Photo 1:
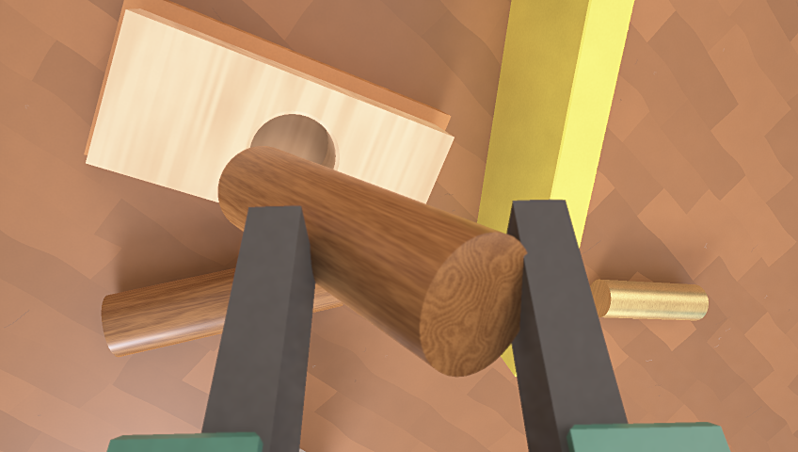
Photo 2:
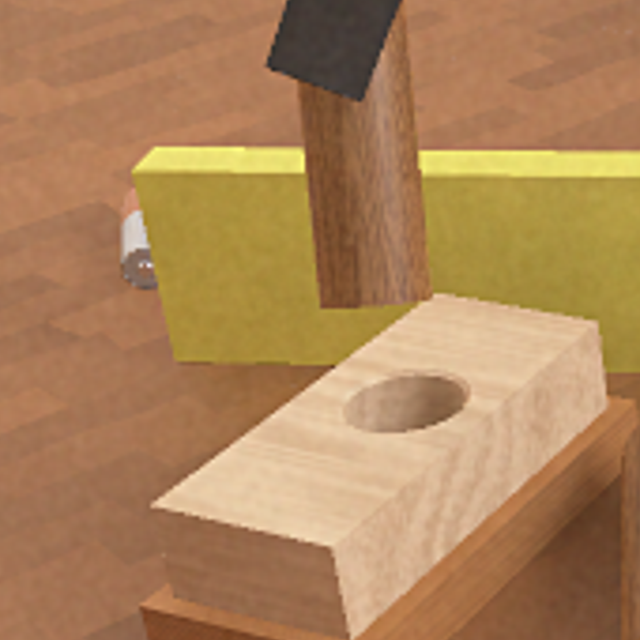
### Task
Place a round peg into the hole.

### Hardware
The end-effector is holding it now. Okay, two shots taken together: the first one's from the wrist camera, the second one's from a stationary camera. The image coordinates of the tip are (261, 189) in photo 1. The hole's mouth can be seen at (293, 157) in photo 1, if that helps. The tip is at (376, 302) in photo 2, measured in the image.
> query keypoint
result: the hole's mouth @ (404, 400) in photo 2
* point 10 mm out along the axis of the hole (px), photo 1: (295, 165)
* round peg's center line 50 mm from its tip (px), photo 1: (351, 237)
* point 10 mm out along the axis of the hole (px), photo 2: (398, 363)
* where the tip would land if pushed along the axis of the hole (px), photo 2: (398, 423)
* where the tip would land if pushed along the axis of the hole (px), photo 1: (259, 162)
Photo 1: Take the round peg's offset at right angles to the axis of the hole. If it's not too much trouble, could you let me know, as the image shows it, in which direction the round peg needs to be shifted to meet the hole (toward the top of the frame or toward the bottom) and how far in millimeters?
Toward the top of the frame, 0.8 mm
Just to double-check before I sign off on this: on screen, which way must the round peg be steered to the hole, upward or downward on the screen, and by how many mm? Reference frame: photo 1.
Upward, 0.8 mm
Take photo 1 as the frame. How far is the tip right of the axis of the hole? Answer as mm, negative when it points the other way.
-11.4
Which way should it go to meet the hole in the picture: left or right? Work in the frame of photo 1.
Right
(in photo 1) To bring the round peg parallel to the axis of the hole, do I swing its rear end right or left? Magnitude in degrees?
left, 22°
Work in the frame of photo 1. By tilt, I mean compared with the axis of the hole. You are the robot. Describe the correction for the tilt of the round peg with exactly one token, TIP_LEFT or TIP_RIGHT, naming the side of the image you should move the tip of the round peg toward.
TIP_RIGHT
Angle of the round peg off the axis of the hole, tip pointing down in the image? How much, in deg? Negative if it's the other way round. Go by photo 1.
2
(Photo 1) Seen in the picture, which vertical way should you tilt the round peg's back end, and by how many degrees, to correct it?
Down, 2°
